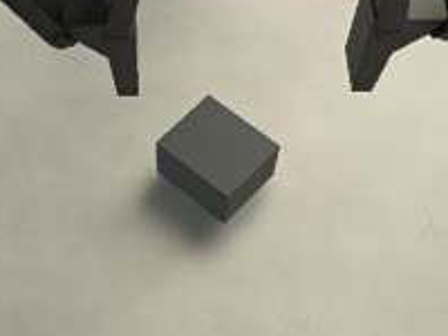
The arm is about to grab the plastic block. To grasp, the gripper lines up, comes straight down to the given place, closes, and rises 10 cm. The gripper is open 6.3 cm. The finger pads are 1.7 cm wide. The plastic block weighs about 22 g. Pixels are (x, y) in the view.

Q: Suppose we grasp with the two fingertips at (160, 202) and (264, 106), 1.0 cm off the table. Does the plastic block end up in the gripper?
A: Yes
